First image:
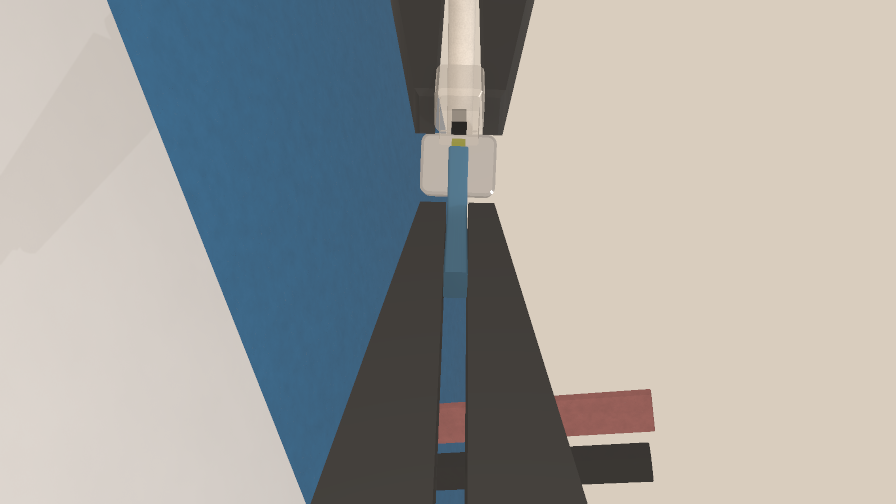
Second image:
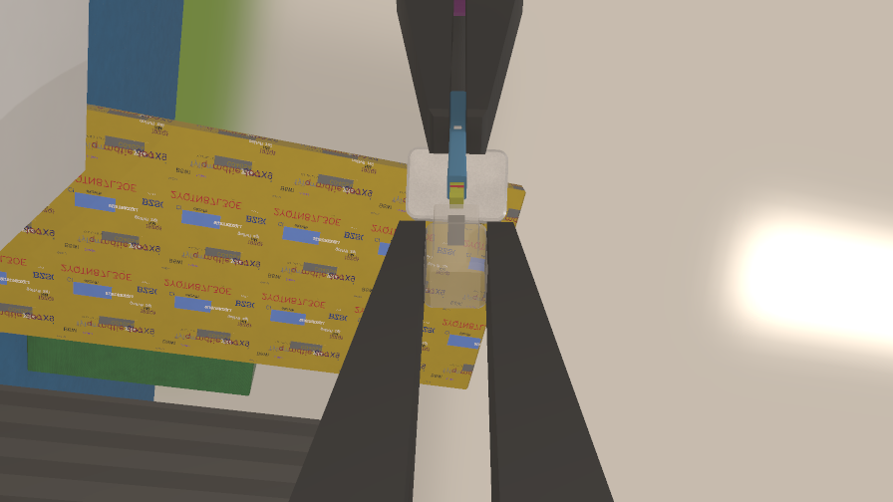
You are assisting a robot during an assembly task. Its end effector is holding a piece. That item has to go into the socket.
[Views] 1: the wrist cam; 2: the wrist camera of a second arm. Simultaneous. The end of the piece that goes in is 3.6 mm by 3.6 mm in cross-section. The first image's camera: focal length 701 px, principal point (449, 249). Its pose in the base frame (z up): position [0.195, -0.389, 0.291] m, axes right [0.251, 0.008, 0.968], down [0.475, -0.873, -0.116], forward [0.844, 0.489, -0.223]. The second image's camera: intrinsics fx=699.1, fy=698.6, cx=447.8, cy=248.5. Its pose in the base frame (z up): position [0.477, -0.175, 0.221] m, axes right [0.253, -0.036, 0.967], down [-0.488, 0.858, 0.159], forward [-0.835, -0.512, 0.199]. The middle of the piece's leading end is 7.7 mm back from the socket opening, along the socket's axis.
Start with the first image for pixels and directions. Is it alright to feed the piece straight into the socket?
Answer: Yes. It's lined up and straight, so guide it straight in.
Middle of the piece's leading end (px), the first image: (458, 144)
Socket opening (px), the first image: (459, 128)
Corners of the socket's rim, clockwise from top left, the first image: (451, 121), (466, 122), (466, 134), (451, 134)
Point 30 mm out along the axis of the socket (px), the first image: (457, 196)
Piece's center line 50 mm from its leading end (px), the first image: (455, 278)
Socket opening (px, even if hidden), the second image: (456, 222)
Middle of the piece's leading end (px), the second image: (456, 203)
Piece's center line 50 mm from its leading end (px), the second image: (458, 105)
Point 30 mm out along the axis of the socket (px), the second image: (457, 154)
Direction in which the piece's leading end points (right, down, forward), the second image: [-0.02, 0.65, -0.76]
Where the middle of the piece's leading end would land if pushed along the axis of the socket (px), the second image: (456, 222)
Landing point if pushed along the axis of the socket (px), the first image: (459, 128)

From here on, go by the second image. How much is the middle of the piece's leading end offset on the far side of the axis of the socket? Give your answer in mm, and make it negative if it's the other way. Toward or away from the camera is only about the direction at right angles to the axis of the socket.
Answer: 0
